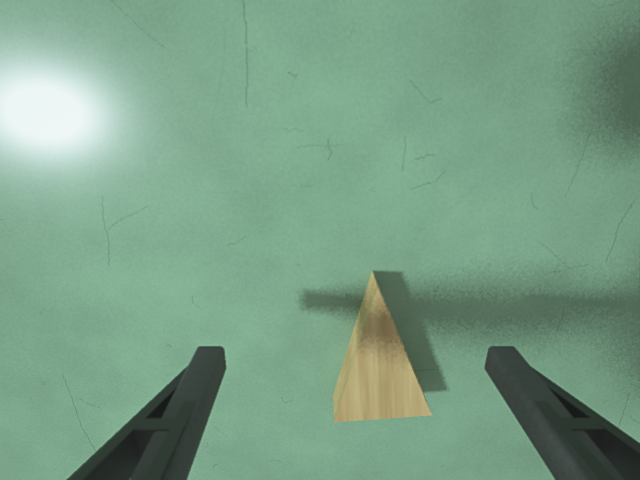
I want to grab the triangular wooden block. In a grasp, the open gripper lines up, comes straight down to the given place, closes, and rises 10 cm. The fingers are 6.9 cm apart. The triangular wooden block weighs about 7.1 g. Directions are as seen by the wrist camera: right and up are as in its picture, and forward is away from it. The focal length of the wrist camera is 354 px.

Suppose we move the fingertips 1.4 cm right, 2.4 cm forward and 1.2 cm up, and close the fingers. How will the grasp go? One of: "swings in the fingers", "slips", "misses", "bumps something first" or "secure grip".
secure grip

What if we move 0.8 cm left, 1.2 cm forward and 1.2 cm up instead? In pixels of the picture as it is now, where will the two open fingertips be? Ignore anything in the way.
[209, 303] and [439, 303]

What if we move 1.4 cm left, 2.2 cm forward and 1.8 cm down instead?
[202, 388] and [412, 388]
